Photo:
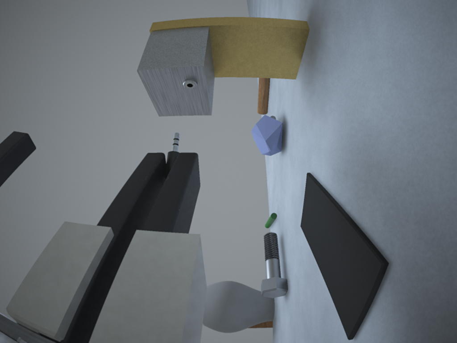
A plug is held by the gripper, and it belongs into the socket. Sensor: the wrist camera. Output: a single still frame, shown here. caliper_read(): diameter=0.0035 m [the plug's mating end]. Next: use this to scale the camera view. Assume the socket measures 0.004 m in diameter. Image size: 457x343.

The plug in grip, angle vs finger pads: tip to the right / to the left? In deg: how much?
0 degrees
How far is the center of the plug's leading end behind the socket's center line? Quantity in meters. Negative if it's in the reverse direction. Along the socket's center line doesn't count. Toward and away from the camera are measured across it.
+0.0099
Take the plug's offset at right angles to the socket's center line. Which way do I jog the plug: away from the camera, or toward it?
toward
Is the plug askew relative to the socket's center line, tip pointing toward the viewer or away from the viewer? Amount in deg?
0 degrees
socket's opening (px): (190, 85)
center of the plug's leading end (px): (177, 133)
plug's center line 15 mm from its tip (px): (174, 155)
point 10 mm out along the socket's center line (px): (188, 97)
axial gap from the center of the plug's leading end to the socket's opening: 0.0317 m
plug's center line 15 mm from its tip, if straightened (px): (174, 155)
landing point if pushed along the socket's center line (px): (183, 93)
